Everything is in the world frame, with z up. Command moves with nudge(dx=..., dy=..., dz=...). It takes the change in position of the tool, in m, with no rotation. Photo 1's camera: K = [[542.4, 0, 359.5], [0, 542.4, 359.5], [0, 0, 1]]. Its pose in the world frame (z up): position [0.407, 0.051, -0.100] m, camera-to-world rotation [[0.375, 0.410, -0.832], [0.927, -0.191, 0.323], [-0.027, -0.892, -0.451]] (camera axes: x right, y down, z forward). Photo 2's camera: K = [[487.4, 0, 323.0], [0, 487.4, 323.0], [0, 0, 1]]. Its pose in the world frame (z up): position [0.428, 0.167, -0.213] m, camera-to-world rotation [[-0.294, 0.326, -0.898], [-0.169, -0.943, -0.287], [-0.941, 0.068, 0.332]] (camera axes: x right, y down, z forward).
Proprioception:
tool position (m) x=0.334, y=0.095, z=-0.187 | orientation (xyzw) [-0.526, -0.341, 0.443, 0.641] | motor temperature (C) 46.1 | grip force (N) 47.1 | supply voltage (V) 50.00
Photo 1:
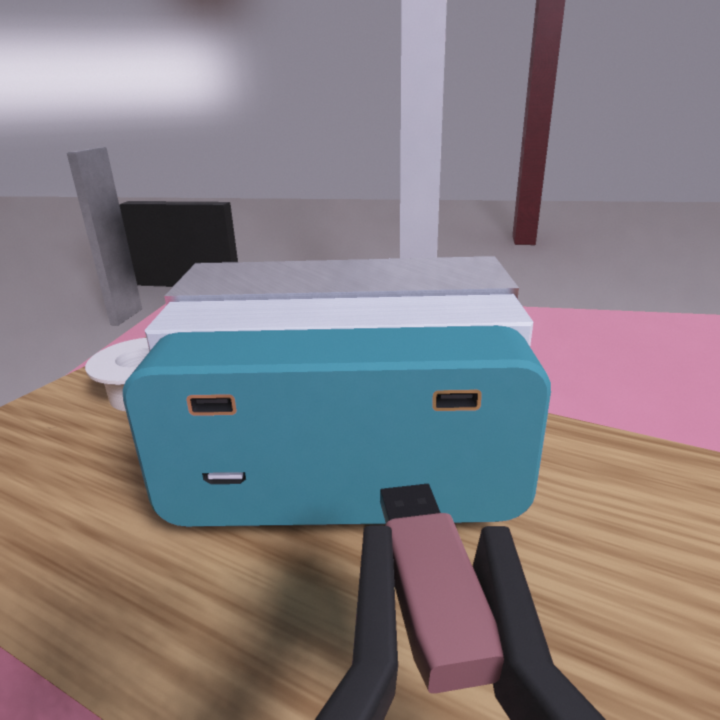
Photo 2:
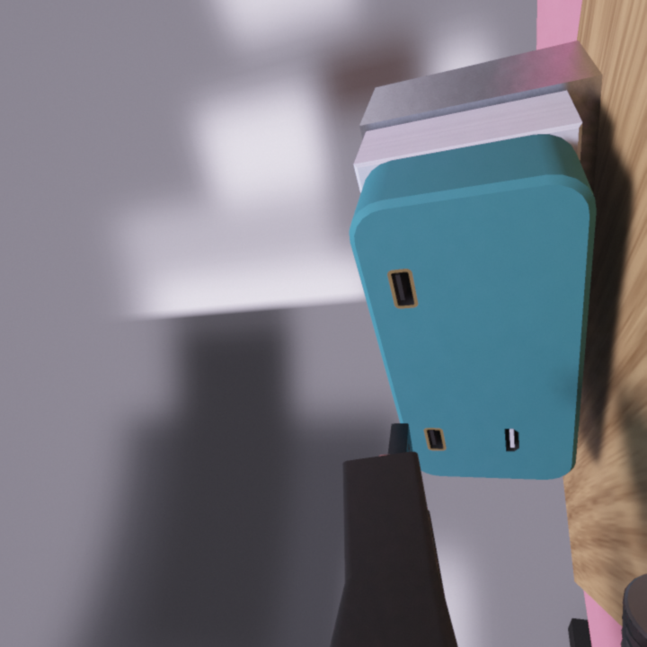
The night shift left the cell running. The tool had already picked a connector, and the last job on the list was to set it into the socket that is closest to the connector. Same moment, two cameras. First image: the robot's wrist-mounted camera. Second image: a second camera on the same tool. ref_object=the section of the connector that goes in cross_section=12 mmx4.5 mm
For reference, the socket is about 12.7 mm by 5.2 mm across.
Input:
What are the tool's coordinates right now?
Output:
x=0.334, y=0.095, z=-0.187

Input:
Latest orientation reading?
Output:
[-0.526, -0.341, 0.443, 0.641]

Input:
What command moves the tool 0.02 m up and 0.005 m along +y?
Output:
nudge(dx=0.000, dy=0.005, dz=0.020)
